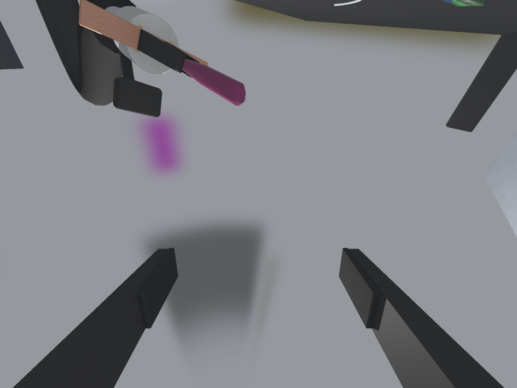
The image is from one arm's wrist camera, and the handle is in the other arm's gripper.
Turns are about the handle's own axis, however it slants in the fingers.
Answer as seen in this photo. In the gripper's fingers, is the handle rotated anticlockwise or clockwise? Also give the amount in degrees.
anticlockwise, 21°

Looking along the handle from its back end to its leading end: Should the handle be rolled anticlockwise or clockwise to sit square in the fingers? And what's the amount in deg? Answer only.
anticlockwise, 21°

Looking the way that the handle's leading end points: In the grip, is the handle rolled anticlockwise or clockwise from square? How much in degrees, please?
clockwise, 21°

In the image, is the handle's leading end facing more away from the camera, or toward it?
toward
